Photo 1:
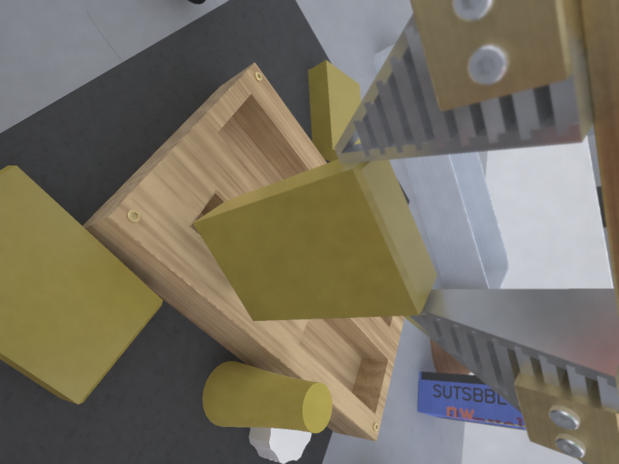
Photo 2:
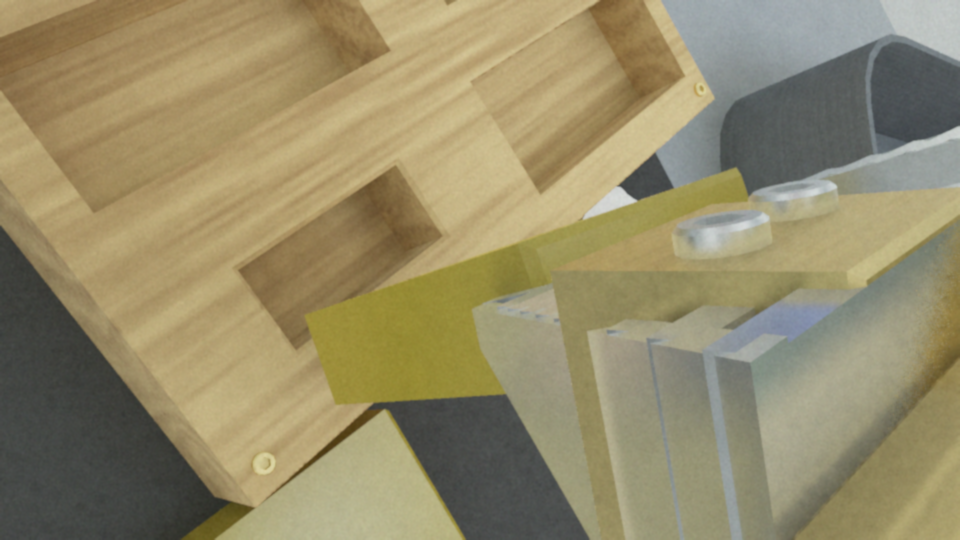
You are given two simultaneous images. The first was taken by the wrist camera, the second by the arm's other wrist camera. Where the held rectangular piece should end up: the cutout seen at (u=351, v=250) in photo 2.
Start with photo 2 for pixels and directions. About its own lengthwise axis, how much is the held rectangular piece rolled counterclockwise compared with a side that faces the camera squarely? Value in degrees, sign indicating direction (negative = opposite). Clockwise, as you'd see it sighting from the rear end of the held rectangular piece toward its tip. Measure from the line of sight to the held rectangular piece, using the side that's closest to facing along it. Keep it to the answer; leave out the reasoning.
7
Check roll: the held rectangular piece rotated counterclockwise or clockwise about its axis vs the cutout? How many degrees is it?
Clockwise, 17 deg
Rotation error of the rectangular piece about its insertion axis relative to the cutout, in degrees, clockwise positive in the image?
+17
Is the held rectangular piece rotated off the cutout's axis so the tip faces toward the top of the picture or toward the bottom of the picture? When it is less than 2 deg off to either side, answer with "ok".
ok
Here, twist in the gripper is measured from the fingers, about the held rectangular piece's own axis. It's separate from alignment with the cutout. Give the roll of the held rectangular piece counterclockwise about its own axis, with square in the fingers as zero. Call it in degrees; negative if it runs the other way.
0
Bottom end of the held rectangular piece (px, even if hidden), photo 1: x=237, y=261
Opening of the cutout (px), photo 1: x=240, y=244
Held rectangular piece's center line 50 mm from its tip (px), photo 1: x=354, y=238
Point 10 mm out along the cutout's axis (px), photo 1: x=256, y=240
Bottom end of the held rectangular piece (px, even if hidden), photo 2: x=412, y=323
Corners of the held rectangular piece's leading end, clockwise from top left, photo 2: x=310, y=320, x=477, y=261, x=499, y=326, x=336, y=396
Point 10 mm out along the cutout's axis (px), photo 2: x=372, y=241
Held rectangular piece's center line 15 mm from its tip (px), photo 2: x=453, y=314
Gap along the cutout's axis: 16 mm
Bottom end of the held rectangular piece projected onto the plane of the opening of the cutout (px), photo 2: x=375, y=332
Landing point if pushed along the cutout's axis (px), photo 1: x=211, y=266
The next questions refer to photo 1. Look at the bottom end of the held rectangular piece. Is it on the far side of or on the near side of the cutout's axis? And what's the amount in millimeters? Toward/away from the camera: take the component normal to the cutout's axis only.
Near side, 16 mm
